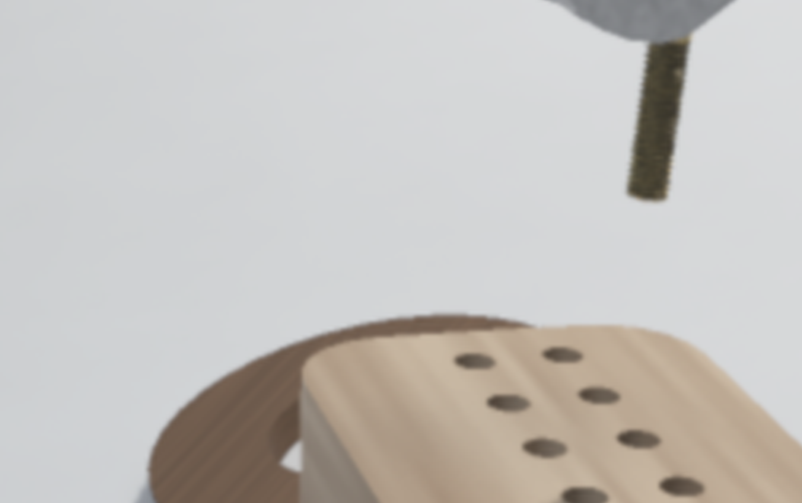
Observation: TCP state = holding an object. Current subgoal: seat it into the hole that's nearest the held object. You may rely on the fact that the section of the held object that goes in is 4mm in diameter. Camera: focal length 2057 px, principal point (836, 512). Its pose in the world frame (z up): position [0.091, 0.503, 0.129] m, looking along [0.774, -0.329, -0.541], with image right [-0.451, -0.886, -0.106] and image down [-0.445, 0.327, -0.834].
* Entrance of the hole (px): (638, 439)
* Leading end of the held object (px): (646, 196)
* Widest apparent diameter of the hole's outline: 45 px
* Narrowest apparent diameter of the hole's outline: 19 px
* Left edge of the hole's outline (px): (616, 437)
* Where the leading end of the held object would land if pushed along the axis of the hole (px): (624, 444)
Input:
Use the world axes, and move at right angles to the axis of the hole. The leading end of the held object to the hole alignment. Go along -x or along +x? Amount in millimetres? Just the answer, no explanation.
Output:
+x, 0.8 mm
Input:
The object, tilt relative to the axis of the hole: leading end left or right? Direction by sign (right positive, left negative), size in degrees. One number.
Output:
-3
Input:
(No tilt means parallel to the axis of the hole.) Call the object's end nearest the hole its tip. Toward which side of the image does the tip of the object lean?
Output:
Left
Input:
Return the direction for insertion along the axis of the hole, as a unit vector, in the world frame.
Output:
[0.00, 0.26, -0.97]
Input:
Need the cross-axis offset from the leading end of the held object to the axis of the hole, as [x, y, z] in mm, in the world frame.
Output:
[0.8, -1.7, -0.4]
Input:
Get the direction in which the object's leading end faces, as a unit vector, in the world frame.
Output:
[-0.01, 0.32, -0.95]
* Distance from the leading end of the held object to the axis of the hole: 1.9 mm
